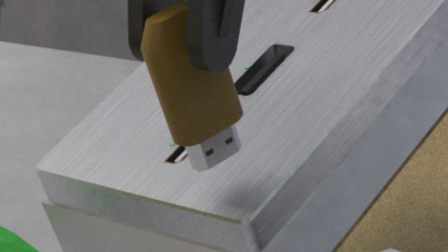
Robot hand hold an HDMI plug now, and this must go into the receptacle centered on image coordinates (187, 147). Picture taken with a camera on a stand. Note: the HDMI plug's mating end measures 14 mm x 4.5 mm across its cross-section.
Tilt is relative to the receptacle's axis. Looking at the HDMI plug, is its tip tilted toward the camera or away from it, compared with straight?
toward
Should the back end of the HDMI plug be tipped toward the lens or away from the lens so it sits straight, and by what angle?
Toward the lens, 9°
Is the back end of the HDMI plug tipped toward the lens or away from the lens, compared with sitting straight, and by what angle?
Away from the lens, 9°
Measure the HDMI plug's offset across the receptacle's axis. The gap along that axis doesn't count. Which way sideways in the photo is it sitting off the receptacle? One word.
right
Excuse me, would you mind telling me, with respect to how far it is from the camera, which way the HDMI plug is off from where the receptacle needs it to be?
Too near the camera
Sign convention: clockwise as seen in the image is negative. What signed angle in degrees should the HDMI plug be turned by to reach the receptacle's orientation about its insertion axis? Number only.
18
